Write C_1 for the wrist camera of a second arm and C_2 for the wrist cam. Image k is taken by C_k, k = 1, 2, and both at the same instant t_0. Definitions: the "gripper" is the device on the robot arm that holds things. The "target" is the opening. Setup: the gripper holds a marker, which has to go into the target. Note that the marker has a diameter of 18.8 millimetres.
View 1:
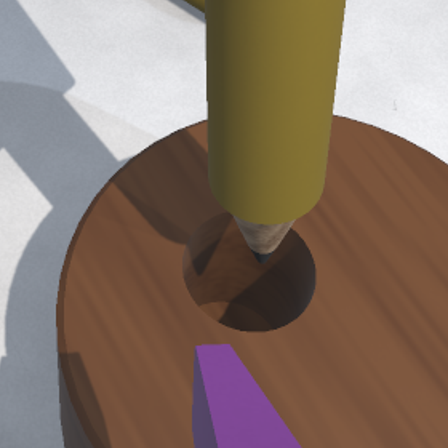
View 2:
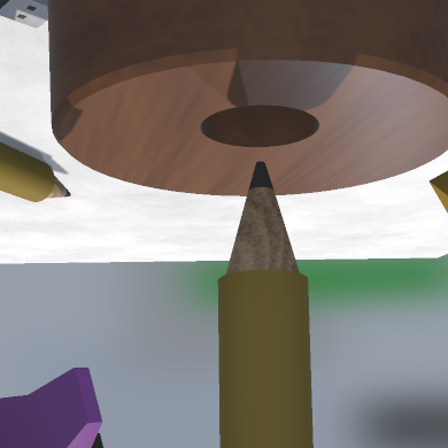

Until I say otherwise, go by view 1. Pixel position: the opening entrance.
(249, 268)
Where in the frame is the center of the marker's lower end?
(261, 259)
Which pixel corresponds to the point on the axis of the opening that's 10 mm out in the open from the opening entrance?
(255, 243)
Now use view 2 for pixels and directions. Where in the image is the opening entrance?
(260, 128)
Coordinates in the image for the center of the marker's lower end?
(260, 163)
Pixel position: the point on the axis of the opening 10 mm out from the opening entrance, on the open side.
(261, 175)
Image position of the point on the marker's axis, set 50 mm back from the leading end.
(265, 397)
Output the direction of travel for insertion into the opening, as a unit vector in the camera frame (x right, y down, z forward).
[-0.03, -1.00, 0.02]
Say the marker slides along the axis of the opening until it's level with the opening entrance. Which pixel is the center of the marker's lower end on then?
(259, 131)
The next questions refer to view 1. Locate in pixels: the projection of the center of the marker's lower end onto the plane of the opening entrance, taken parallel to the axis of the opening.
(257, 276)
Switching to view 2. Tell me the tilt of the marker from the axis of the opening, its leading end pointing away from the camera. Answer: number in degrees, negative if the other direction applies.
7
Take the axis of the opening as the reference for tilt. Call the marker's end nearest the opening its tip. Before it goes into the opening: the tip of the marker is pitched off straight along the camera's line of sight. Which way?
Away from the lens
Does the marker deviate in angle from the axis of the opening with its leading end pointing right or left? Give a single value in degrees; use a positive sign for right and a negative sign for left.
1
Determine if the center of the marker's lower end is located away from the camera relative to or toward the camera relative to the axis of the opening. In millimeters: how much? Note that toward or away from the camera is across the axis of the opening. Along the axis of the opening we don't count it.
Away, 2.0 mm
